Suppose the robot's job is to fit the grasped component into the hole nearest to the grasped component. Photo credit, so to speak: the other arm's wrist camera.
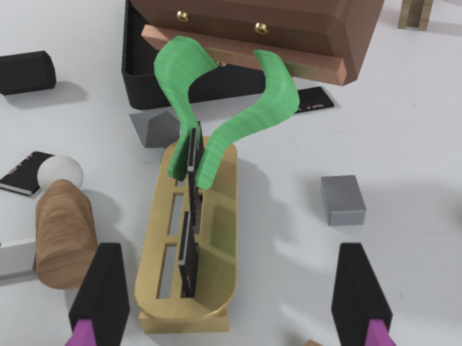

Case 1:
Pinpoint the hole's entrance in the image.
[196, 211]
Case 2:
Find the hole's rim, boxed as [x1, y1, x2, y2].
[189, 191, 203, 233]
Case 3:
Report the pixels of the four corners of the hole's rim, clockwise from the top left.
[193, 191], [203, 191], [199, 233], [189, 233]
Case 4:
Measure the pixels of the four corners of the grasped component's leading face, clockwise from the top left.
[194, 185], [198, 185], [196, 226], [190, 226]
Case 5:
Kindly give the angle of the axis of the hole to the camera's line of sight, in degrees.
46°
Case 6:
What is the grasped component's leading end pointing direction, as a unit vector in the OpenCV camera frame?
[-0.02, 0.74, 0.67]
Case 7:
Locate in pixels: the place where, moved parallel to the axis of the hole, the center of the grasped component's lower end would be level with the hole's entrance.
[196, 215]
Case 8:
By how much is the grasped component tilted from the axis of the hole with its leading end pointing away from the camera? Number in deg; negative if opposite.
3
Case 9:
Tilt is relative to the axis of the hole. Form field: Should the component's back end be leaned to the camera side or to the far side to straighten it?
The back end should be leaned 3° to the far side.
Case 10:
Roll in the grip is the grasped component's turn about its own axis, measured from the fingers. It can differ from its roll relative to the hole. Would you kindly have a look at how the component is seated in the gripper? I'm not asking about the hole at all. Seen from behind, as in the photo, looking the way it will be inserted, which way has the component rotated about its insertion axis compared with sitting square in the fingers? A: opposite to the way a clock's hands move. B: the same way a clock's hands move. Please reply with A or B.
A
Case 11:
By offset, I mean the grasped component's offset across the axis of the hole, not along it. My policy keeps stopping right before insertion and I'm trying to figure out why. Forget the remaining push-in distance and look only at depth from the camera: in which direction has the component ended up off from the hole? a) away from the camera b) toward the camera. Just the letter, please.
b
